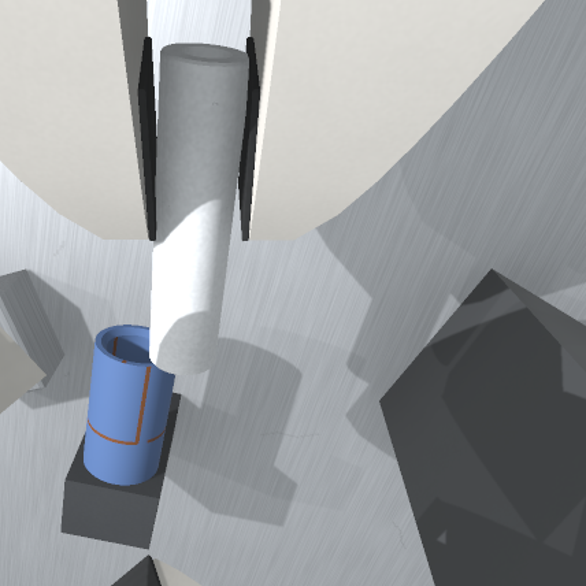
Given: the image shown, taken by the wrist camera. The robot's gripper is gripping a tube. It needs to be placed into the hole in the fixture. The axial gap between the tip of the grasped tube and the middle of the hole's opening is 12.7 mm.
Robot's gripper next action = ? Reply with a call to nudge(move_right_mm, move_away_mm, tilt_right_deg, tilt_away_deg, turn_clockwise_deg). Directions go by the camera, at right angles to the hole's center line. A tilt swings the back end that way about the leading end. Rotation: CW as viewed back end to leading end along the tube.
nudge(-9.9, 24.9, 5, 7, 0)

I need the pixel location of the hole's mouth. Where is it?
(138, 344)

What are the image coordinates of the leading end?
(182, 355)

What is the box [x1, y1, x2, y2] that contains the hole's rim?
[107, 330, 168, 360]

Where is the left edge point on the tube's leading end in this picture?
(149, 351)

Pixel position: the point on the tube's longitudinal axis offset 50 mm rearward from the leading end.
(205, 71)

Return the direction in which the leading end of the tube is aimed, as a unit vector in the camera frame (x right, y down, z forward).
[-0.08, 0.76, 0.65]

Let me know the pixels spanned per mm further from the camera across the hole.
2.0

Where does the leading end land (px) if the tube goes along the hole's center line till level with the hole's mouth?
(172, 408)

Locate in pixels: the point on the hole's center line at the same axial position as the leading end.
(145, 296)
